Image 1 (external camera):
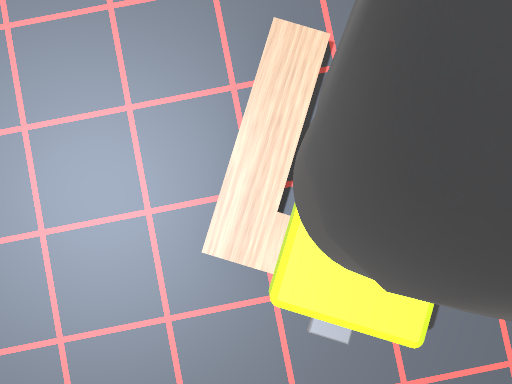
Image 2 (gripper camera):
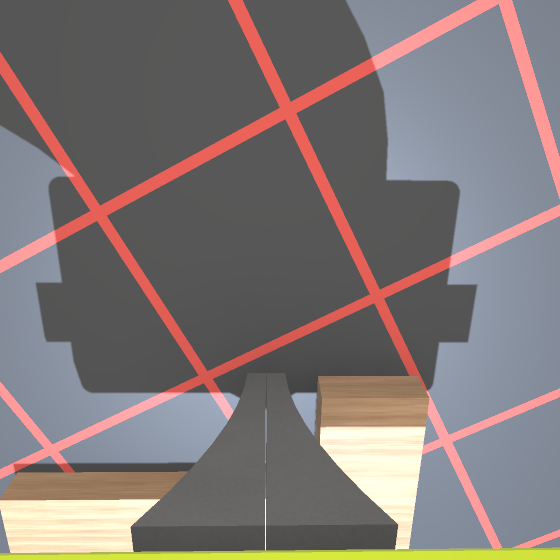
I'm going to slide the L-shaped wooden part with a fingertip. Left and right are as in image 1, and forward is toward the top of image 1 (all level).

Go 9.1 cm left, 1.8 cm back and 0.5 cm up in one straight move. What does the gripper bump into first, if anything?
The L-shaped wooden part
